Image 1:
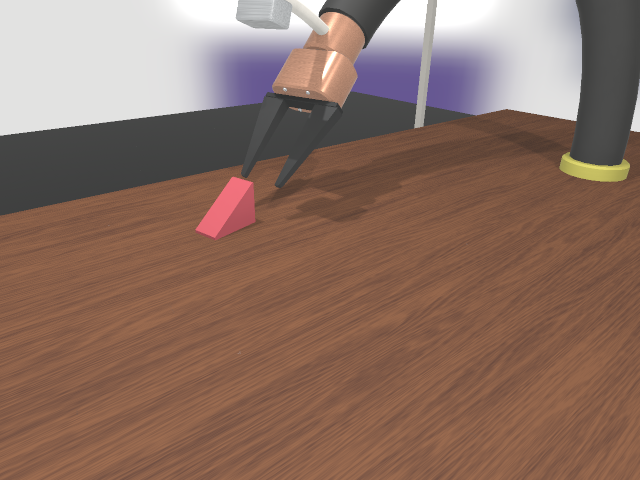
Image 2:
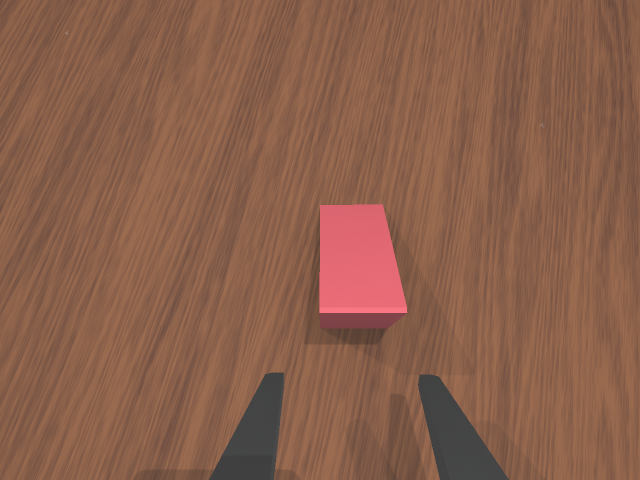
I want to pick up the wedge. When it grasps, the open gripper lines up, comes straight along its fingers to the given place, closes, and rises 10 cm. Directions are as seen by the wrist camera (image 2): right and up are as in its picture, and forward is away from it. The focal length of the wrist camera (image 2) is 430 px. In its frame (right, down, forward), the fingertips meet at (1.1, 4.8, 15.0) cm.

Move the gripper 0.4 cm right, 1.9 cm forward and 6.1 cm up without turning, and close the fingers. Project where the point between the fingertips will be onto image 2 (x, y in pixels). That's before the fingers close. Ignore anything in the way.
(357, 207)

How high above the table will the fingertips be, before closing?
3.9 cm

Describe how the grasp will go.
The fingers miss it, and close on air.
